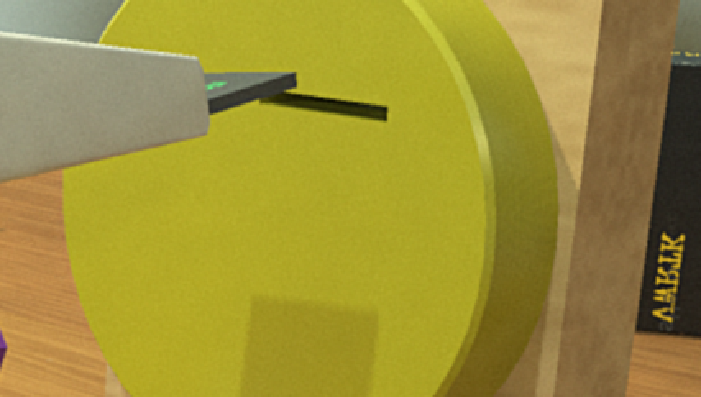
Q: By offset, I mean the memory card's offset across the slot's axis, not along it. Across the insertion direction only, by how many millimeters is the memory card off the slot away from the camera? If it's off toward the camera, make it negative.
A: -4.4 mm
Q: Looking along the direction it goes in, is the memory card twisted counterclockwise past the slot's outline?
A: Yes.
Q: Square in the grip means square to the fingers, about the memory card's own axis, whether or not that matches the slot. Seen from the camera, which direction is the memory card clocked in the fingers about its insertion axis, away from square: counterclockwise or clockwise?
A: clockwise
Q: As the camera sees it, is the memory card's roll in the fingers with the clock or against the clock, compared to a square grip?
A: with the clock
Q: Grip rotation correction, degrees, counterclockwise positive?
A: +9°
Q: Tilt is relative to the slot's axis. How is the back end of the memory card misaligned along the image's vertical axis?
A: Tilted down
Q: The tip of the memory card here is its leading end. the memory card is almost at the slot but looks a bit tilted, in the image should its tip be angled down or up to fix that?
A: its tip should be angled down.
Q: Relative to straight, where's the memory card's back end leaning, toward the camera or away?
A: It's leaning away from the camera.
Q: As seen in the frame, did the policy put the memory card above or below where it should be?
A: Above
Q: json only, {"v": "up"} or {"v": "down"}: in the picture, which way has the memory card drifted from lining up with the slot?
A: {"v": "up"}
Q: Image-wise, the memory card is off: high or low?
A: High
